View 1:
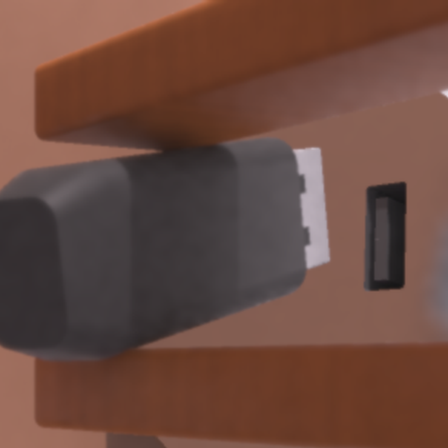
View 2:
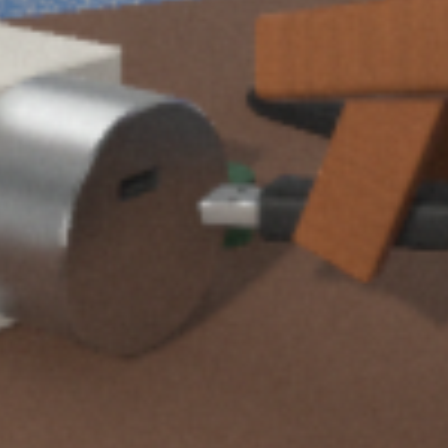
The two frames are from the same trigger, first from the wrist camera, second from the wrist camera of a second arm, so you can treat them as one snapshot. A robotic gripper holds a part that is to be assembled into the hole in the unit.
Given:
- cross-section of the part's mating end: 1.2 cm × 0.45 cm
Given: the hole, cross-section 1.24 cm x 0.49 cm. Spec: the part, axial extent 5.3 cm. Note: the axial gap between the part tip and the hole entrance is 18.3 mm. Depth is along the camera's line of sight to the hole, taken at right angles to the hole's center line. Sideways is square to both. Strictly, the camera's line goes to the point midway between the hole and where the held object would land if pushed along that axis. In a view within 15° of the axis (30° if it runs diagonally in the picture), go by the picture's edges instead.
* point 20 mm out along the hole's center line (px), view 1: (297, 203)
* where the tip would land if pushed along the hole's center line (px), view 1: (385, 237)
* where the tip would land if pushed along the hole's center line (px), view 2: (138, 184)
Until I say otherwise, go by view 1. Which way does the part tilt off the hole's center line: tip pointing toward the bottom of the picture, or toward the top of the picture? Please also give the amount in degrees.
up, 13°
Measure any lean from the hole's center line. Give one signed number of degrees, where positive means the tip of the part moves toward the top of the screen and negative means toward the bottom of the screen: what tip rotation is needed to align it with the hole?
-13
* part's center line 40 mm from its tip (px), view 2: (412, 214)
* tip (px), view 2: (211, 204)
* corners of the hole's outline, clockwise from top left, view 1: (366, 186), (406, 181), (404, 288), (363, 291)
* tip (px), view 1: (305, 206)
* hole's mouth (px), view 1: (385, 236)
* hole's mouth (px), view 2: (138, 184)
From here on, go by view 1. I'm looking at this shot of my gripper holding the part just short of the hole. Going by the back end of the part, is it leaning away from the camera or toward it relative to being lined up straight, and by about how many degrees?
Toward the camera, 12°
